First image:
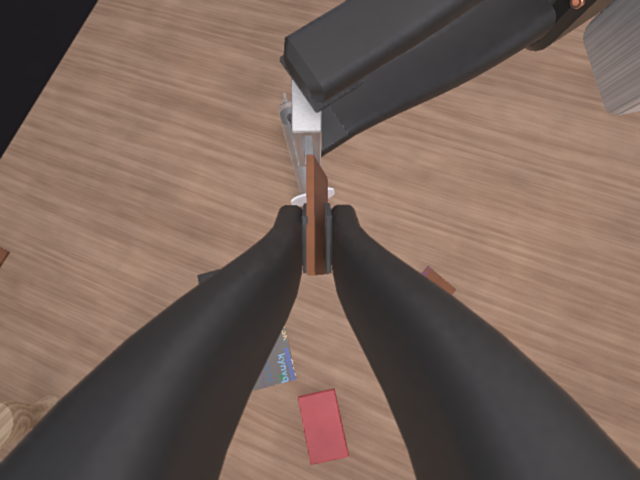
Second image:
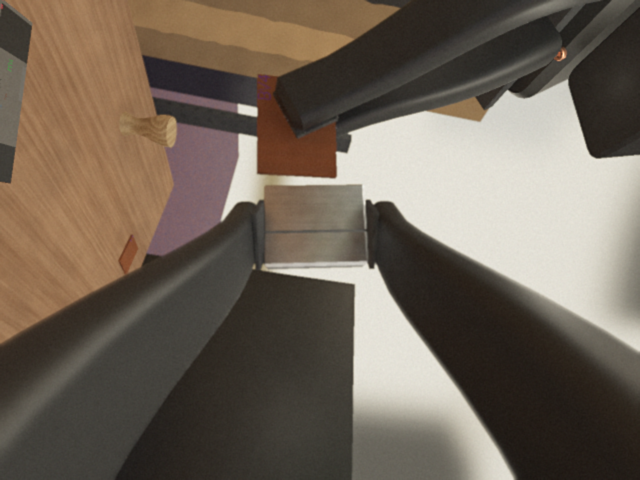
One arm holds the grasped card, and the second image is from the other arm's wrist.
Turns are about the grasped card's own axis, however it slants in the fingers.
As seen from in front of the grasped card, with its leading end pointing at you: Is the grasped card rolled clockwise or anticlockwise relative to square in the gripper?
Clockwise

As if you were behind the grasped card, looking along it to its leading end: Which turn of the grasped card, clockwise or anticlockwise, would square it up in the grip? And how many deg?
Clockwise, 10 degrees

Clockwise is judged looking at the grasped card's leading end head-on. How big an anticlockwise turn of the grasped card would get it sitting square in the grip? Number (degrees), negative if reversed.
10

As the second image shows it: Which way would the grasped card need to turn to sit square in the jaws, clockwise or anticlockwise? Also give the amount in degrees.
Anticlockwise, 10 degrees
